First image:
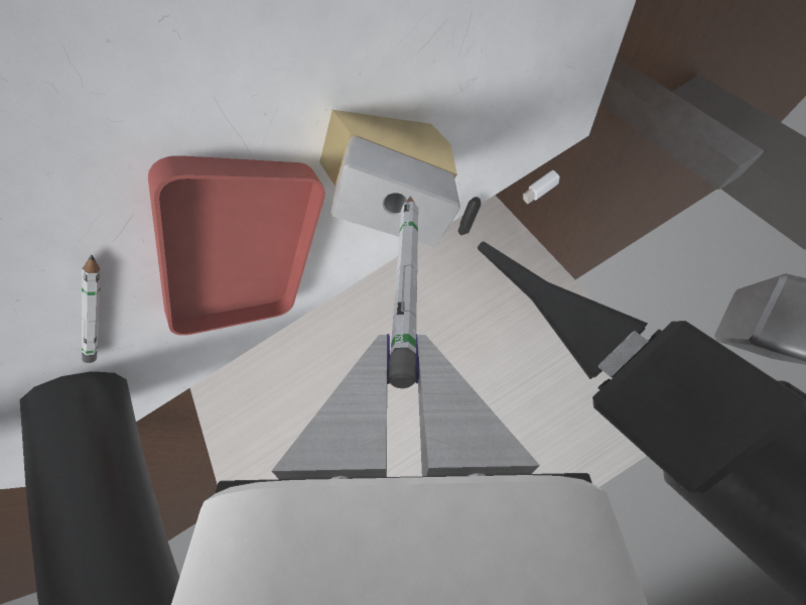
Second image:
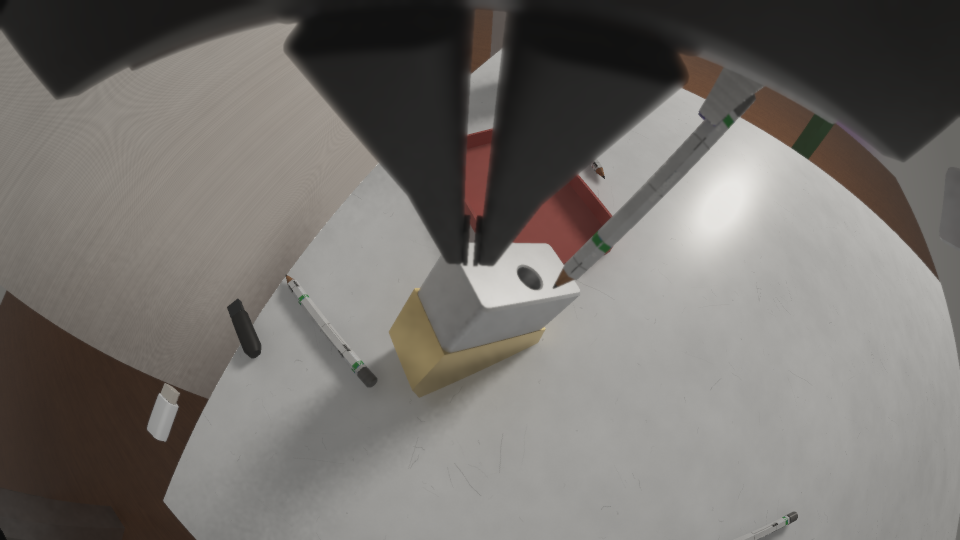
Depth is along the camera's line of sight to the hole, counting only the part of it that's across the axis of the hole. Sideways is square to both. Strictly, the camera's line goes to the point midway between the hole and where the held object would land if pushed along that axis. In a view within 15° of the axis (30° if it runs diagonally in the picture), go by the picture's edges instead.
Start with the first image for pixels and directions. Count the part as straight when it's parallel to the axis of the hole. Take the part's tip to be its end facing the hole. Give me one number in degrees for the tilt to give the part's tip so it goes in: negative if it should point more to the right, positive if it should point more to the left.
+3°
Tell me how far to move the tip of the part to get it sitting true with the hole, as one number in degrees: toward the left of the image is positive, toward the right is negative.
3°
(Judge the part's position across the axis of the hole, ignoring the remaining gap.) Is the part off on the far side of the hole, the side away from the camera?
No
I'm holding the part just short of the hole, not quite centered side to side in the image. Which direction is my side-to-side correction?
Leftward.
